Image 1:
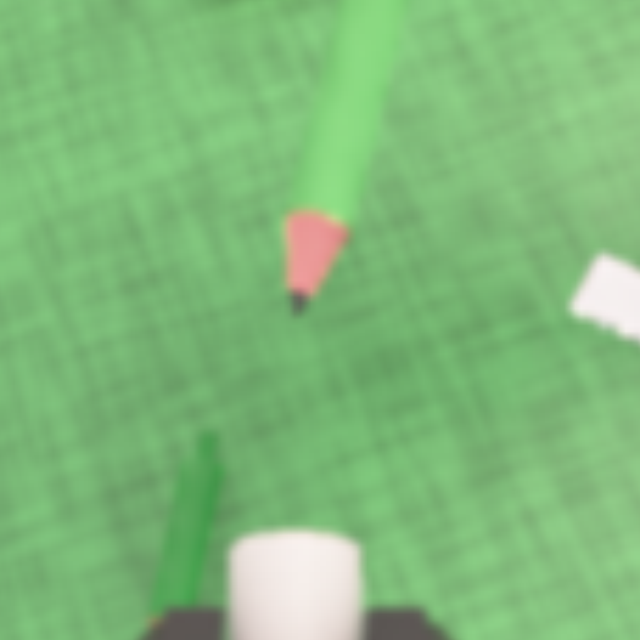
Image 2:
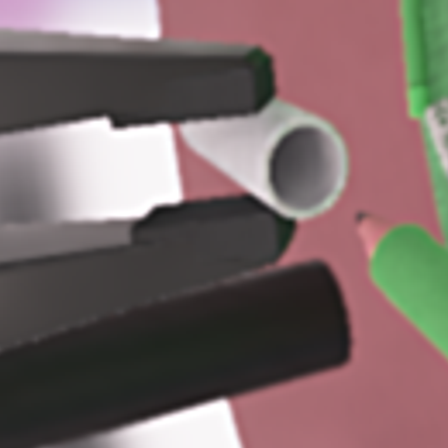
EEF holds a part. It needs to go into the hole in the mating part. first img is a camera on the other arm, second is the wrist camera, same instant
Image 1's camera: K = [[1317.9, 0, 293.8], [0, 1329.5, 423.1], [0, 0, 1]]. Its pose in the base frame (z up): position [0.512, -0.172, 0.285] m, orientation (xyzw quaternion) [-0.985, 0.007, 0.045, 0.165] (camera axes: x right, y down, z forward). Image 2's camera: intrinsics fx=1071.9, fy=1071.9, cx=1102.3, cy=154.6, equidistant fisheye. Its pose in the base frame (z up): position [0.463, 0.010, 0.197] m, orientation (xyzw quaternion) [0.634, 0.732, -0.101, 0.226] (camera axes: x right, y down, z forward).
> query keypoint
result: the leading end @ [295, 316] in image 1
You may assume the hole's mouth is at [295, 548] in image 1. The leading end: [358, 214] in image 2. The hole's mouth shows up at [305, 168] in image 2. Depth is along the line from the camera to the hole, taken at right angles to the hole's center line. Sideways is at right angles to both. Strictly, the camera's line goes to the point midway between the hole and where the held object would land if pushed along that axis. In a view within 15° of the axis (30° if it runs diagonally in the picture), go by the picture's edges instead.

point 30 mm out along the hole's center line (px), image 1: [295, 296]
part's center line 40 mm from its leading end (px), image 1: [367, 27]
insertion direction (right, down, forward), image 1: [0.00, 0.95, -0.32]
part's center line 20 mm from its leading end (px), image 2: [438, 293]
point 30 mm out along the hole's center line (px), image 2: [390, 215]
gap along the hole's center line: 26 mm
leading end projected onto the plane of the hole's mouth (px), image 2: [288, 172]
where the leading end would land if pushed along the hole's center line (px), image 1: [295, 542]

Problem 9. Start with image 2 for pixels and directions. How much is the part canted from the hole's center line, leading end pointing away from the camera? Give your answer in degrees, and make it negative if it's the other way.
-9

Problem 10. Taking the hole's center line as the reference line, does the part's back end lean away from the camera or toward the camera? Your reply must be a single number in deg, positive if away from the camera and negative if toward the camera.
9

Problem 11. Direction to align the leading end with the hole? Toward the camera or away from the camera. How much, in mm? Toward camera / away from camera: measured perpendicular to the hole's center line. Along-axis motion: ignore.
away, 2 mm

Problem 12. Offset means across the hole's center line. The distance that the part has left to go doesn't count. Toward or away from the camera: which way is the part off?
Toward the camera

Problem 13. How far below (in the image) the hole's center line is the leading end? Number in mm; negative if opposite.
2

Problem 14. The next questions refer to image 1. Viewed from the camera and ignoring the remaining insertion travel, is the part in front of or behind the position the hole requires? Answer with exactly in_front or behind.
in_front

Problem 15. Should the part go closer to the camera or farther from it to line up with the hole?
Farther
